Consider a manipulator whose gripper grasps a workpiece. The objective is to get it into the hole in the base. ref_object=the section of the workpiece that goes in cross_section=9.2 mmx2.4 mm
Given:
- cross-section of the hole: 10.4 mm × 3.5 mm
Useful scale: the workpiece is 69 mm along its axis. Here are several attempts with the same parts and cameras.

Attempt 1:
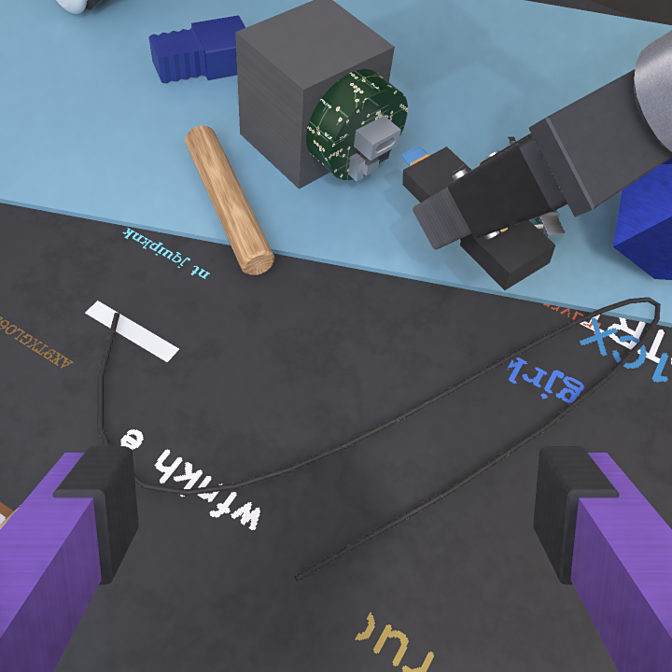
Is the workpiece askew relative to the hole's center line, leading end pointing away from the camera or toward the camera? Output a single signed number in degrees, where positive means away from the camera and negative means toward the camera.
6
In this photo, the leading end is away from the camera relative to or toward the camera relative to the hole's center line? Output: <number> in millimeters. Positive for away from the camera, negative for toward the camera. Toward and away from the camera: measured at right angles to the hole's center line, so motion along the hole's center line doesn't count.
-1.7
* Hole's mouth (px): (385, 145)
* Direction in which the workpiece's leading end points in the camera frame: [-0.55, -0.70, 0.46]

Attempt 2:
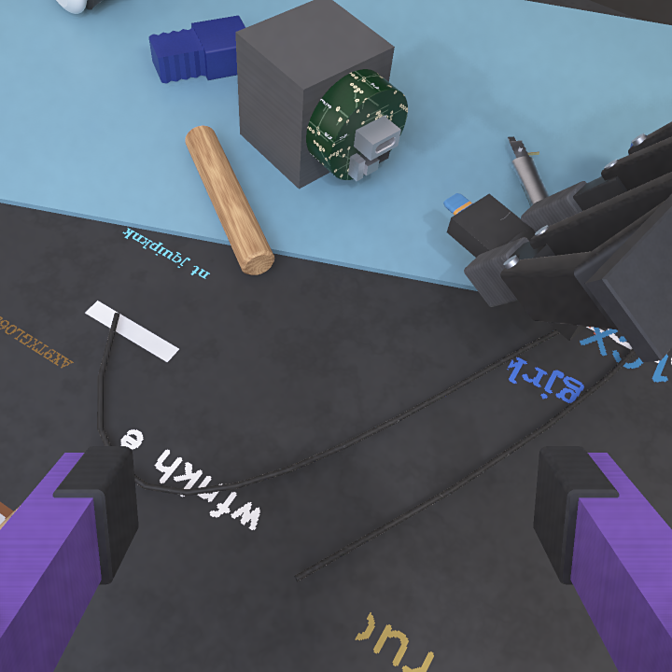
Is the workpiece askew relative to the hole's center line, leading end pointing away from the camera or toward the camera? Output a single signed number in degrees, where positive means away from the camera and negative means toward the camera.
0
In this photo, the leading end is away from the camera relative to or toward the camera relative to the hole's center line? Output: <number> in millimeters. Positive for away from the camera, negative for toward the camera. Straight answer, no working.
-0.2
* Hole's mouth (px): (385, 145)
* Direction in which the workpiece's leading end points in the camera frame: [-0.64, -0.66, 0.38]

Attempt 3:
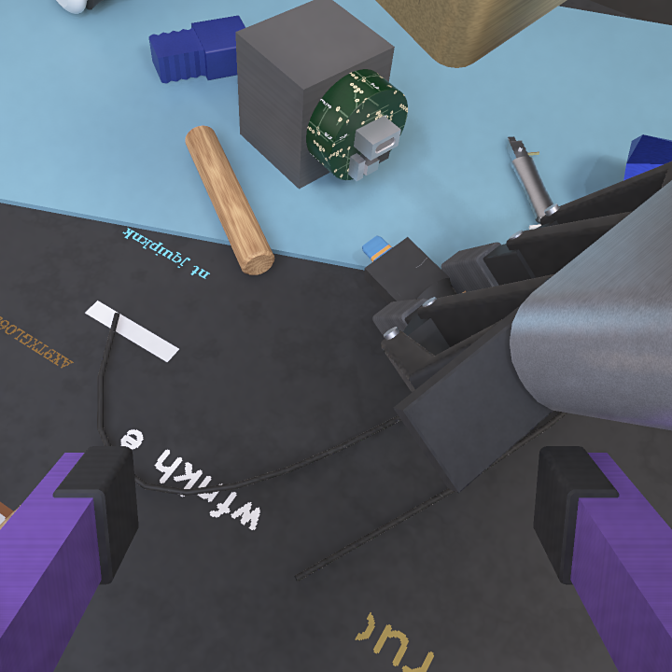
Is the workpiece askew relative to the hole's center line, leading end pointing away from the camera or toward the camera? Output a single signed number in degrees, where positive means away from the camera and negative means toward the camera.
-1
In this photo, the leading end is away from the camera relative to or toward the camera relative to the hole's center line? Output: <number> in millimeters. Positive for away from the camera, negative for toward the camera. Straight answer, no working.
-14.8
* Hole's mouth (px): (385, 145)
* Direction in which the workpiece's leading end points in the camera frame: [-0.63, -0.69, 0.36]

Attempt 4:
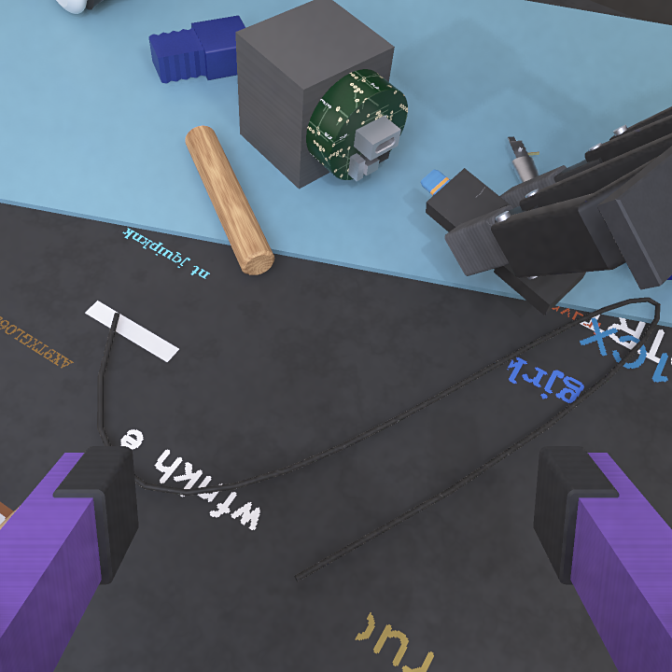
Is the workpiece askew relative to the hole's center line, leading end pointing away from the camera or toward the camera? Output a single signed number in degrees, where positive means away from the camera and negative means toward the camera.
-5
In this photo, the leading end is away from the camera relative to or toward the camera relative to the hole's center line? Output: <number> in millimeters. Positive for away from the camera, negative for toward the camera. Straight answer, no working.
0.8
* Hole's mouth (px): (385, 145)
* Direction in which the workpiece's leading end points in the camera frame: [-0.68, -0.67, 0.31]

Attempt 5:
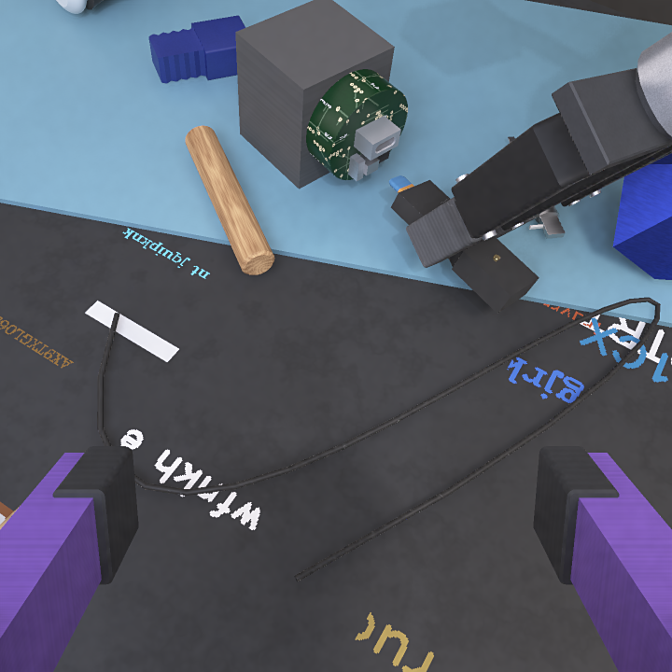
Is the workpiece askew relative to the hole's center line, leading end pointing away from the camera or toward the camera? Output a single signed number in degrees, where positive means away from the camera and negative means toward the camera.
-6
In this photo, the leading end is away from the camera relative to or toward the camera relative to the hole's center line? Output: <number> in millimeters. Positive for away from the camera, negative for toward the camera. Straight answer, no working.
8.1
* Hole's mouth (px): (385, 145)
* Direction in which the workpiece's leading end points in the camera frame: [-0.66, -0.70, 0.28]

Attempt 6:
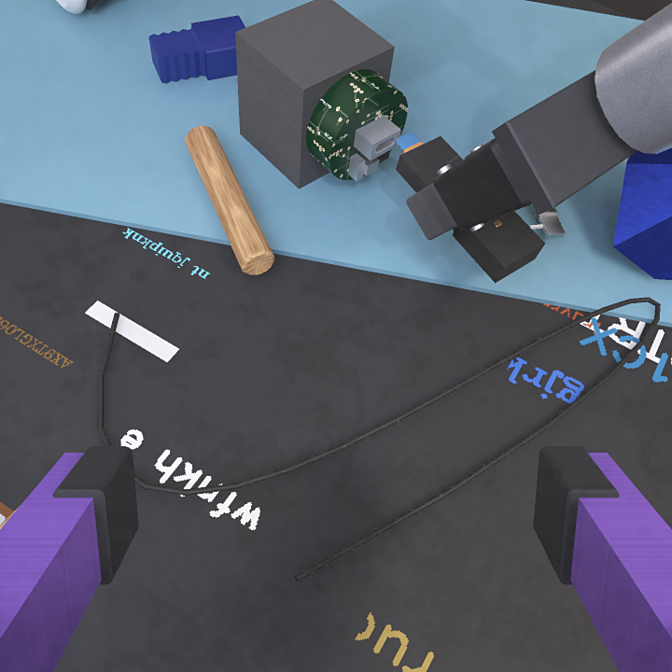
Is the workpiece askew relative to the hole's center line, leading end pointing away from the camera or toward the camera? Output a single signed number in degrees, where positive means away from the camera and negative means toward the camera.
-2
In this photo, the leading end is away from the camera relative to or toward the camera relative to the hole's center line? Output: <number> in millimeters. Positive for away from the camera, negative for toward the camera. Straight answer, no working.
-0.9
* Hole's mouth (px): (385, 145)
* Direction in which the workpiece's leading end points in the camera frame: [-0.58, -0.75, 0.32]

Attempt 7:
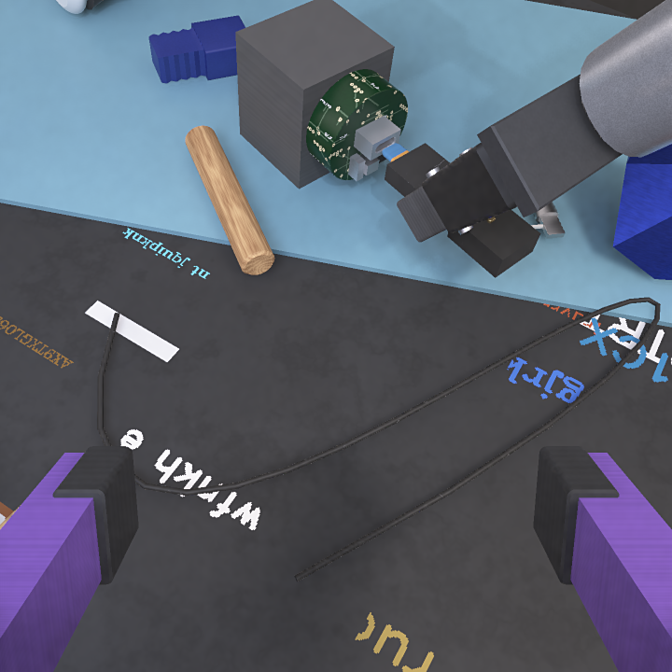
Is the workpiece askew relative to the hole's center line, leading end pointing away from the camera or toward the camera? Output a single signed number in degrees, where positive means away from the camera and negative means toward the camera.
0
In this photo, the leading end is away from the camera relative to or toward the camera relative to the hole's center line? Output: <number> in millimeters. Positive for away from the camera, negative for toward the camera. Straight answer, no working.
0.0
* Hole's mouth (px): (385, 145)
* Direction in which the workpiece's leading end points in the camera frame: [-0.64, -0.66, 0.38]
